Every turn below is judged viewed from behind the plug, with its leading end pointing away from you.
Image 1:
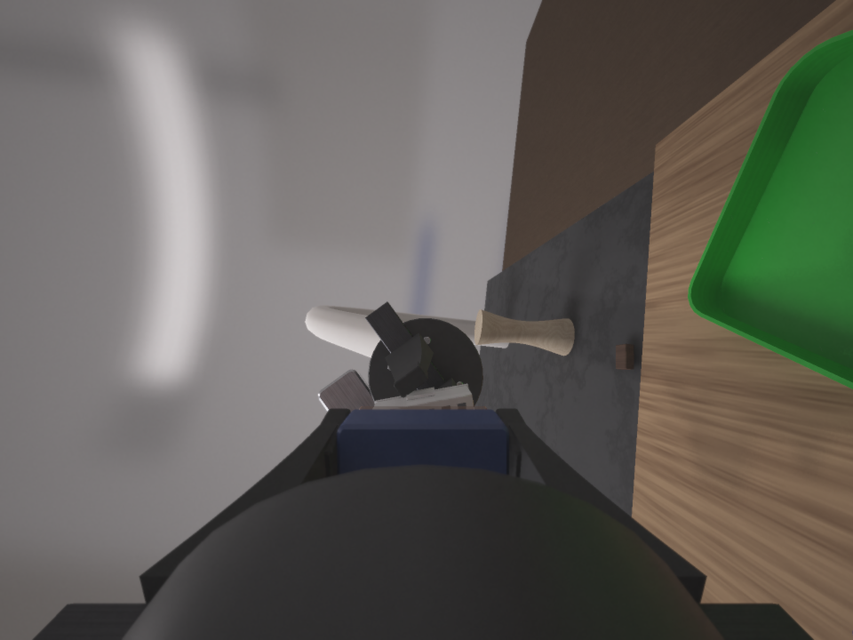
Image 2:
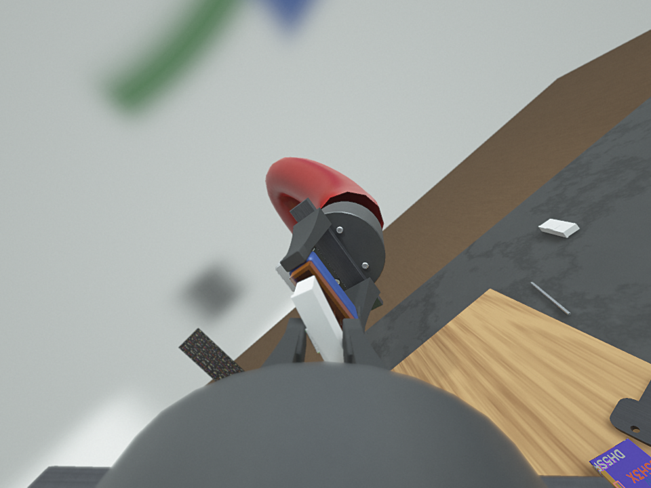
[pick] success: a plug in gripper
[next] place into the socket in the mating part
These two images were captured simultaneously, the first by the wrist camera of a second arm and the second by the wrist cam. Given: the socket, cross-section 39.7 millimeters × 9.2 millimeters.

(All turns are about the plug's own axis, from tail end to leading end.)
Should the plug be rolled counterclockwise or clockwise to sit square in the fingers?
clockwise
